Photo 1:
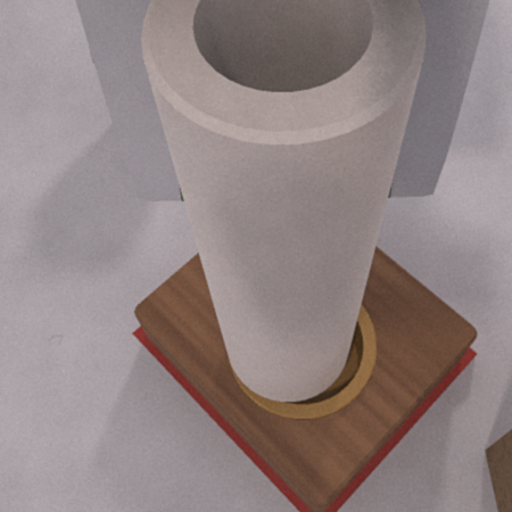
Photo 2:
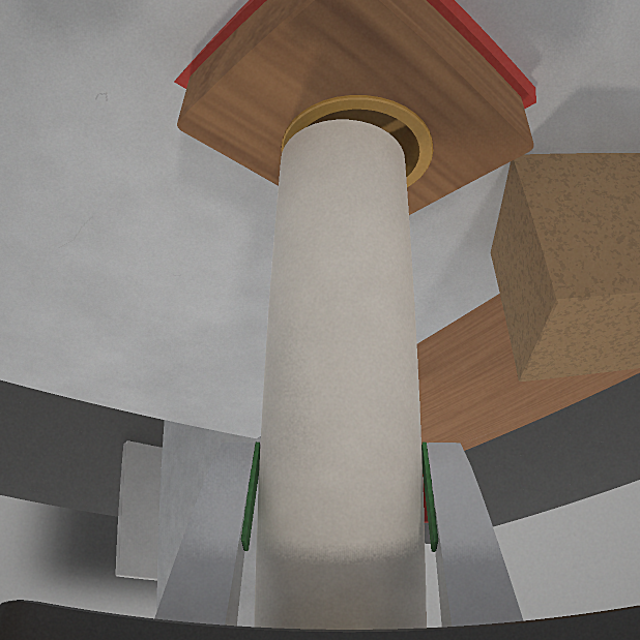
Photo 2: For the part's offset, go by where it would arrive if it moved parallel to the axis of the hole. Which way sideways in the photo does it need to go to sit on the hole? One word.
right
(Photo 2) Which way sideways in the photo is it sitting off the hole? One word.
left
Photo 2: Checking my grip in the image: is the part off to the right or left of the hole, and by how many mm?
Left, 4.1 mm
